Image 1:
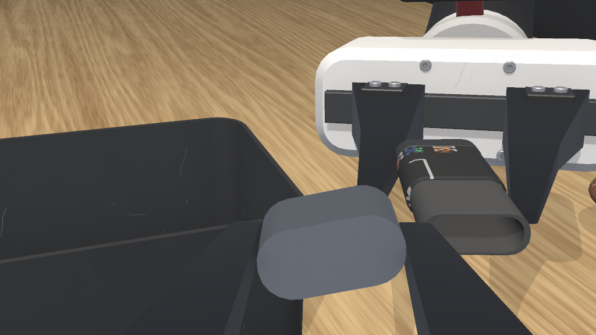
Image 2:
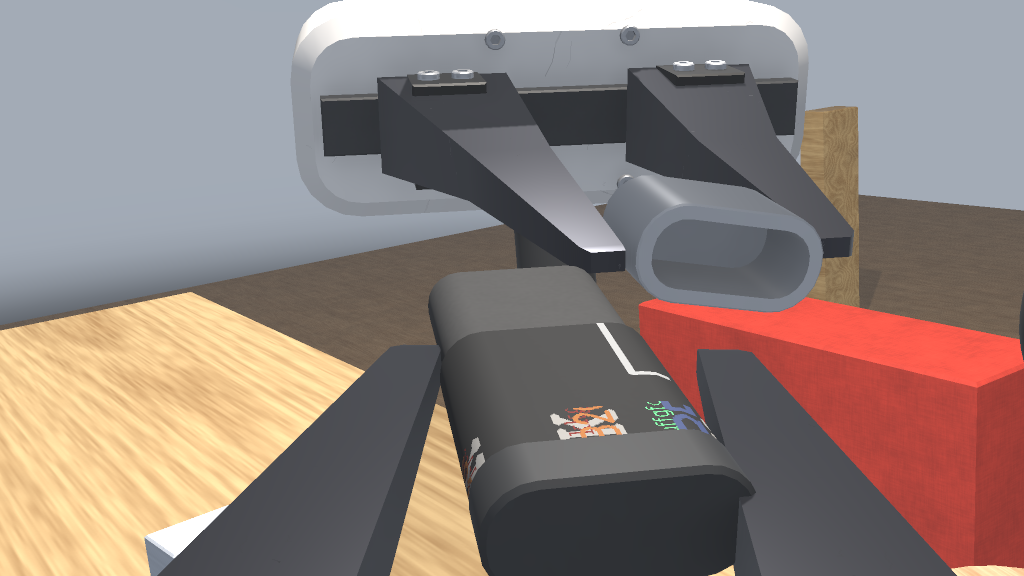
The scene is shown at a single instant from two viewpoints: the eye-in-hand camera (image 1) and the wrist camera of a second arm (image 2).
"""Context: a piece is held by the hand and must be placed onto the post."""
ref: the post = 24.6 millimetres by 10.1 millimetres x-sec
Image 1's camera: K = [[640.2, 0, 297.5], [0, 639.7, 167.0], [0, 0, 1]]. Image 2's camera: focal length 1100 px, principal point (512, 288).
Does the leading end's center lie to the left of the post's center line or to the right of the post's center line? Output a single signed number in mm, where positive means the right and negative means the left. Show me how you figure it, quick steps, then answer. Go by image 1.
Leading end at (328, 223), post at (475, 234)
Gap along the axis ≈ 2.1 mm
Pushed straight on, it lands at (328, 219)
Its miss has a component of 139.2 px to the left
Scale that way ≈ 4.42 px/mm
Offset = 139.2 / 4.42 = 31.5 mm
Answer: -31.5
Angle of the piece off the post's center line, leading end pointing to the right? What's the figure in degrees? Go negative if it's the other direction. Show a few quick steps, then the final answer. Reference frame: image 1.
Leading end at (328, 223)
10 mm back along its center line: (329, 241)
If it were straight, that would be at (327, 241)
The difference has a component of 2.0 px to the right
At about 4.71 px/mm, that's 2.0 / 4.71 = 0.4 mm
Its rear end leans asin(0.4 / 10) = 2° that way, so its leading end points to the left
Answer: -2
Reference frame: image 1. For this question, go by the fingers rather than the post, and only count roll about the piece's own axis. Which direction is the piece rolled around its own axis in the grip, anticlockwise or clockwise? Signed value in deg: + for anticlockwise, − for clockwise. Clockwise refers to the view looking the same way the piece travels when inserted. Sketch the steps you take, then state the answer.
Across its leading end, its midline runs from (263, 235) to (393, 211)
Square in the fingers, that would run from (262, 224) to (394, 222)
So it's rolled about 11° anticlockwise
Answer: 11
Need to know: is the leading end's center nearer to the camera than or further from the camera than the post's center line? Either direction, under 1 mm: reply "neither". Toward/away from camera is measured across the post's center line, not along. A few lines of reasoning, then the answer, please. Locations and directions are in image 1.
Image 1: leading end at (328, 223), post at (475, 234)
Image 2: leading end at (731, 259), post at (513, 302)
Let g be the gap along the axis, d the offset away from image 1's camera, and s the offset to the right in image 1
s ≈ -31.5 mm
In image 1 it looks -16.0 mm out along the axis: 0.44 g + 0.87 d + 0.21 s = -16.0
In image 2 it looks -8.3 mm out along the axis: 0.38 g - 0.73 d + 0.56 s = -8.3
Solving: g = 2.0 mm, d = -11.8 mm
Answer: Nearer
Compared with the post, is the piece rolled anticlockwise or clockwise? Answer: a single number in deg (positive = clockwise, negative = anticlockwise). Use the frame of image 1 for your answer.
-11
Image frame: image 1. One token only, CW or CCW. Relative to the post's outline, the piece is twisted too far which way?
CCW
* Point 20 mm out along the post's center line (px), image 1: (496, 275)
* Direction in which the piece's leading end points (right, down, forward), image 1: [0.01, -0.30, 0.95]
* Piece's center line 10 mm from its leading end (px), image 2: (707, 240)
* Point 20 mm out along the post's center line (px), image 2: (493, 259)
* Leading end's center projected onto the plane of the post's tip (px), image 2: (736, 264)
